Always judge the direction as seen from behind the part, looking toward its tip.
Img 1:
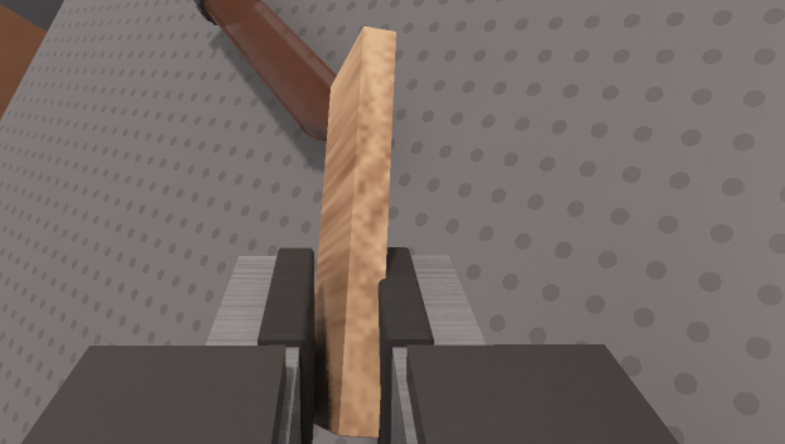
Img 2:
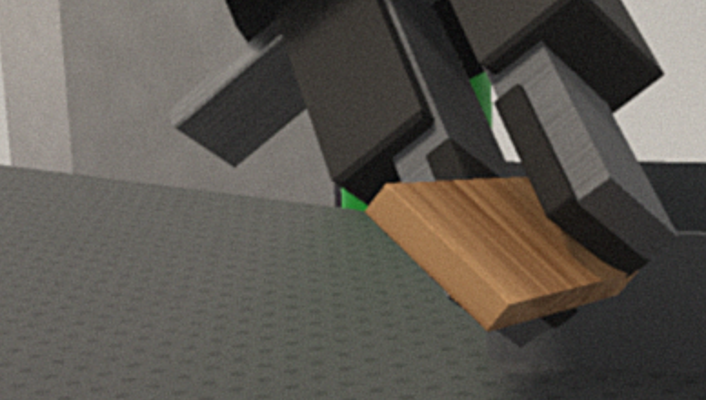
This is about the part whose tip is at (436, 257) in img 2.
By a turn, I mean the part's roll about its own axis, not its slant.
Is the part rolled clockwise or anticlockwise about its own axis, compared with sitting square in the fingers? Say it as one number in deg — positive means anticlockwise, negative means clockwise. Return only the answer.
-13
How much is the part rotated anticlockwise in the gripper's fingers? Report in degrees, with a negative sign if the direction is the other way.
-13
